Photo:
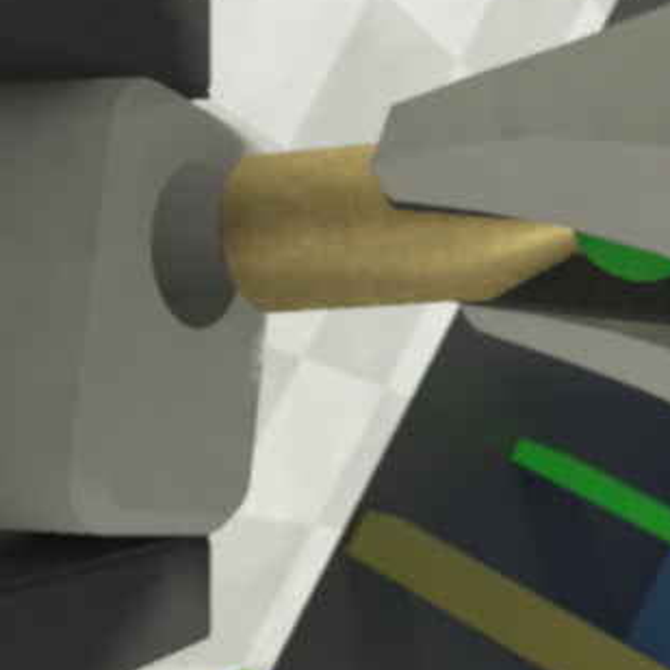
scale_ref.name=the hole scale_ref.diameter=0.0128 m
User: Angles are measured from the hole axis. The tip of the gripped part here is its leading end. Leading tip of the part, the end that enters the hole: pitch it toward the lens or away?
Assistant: Toward the lens
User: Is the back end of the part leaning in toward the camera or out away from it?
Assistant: toward
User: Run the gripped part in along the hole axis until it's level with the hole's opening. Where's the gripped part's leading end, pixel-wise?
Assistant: (228, 234)
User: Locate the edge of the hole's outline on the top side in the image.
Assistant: (199, 161)
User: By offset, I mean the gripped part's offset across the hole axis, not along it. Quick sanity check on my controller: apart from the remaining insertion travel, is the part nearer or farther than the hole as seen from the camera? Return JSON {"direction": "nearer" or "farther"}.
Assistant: {"direction": "farther"}
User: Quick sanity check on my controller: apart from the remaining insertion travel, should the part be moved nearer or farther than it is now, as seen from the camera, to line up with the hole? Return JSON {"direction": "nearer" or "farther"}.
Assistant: {"direction": "nearer"}
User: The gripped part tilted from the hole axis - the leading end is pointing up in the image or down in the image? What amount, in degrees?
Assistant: Down, 4 degrees
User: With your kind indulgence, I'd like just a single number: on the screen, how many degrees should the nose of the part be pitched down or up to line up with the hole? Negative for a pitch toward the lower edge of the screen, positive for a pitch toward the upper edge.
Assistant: +4°
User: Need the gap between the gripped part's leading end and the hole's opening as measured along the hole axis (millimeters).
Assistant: 2.8 mm
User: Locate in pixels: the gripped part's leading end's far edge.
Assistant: (300, 234)
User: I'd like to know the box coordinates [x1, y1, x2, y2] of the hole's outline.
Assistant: [150, 162, 244, 329]
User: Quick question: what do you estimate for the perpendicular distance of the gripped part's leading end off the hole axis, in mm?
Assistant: 4.1 mm
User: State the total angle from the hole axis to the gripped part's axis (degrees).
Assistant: 5 degrees
